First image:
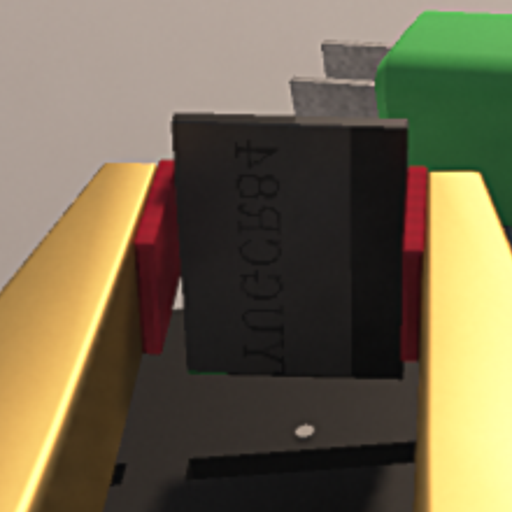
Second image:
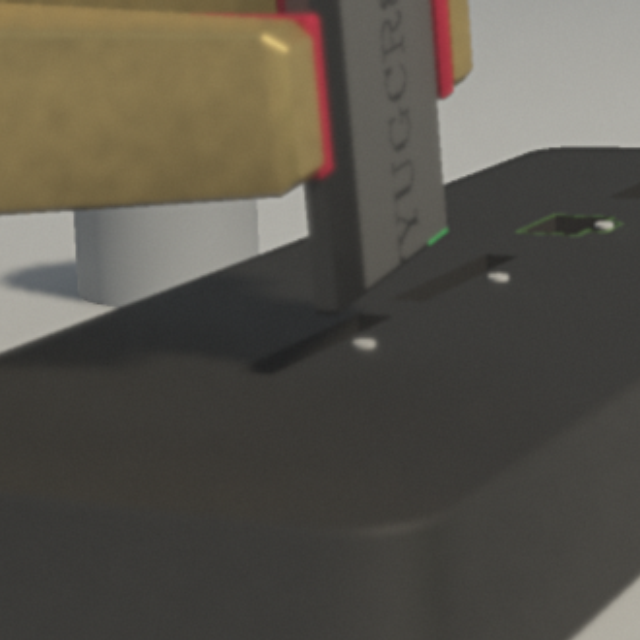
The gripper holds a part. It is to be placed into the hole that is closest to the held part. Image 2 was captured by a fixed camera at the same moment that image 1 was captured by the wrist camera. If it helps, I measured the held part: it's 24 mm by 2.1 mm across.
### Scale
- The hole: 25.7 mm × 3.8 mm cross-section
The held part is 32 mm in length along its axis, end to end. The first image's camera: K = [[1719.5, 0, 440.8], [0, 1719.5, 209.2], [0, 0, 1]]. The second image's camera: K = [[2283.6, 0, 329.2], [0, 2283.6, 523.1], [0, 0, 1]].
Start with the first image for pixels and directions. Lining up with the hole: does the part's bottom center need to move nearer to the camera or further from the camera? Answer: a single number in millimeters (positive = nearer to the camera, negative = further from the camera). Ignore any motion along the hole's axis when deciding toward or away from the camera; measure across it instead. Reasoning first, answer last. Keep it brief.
The first image: bottom at [296, 372], hole at [301, 460]
The second image: bottom at [384, 272], hole at [317, 342]
Let g be the gap along the axis, d the offset away from the first image's camera, and s the offset to the right in the first image
s ≈ 1.2 mm
In the first image it looks 9.6 mm out along the axis: 0.79 g + 0.62 d = 9.6
In the second image it looks 6.2 mm across the axis (right is positive): 0.96 d - 0.27 s = 6.2
Solving: g = 6.8 mm, d = 6.8 mm
Answer: 6.8

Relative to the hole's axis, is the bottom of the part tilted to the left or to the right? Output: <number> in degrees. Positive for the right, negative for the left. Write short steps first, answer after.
Bottom at [296, 372]
30 mm back along its center line: [290, 136]
If it were straight, that would be at [252, 136]
The difference has a component of 37.6 px to the right
At about 9.81 px/mm, that's 37.6 / 9.81 = 3.8 mm
Its tail end leans asin(3.8 / 30) = 7° that way, so its bottom points to the left
Answer: -7

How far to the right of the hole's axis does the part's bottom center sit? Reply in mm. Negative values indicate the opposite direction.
1.2

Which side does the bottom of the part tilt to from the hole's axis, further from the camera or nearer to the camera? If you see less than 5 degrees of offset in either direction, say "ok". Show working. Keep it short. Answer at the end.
If it were straight, the part would be seen about 55° from end-on
It's seen about 53° from end-on
Its tail end leans 55 - 53 = 2° nearer to the camera, so its bottom points further from the camera
Answer: ok

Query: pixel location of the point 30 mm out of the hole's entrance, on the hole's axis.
[257, 229]

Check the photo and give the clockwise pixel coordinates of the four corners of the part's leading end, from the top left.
[189, 363], [404, 369], [403, 381], [187, 375]

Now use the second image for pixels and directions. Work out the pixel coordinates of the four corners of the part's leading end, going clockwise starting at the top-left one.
[316, 314], [426, 232], [447, 233], [338, 316]

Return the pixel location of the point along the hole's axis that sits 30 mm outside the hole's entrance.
[307, 10]

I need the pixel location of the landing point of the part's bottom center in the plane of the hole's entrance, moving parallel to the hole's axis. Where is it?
[386, 347]

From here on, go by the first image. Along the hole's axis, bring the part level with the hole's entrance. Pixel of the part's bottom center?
[305, 421]
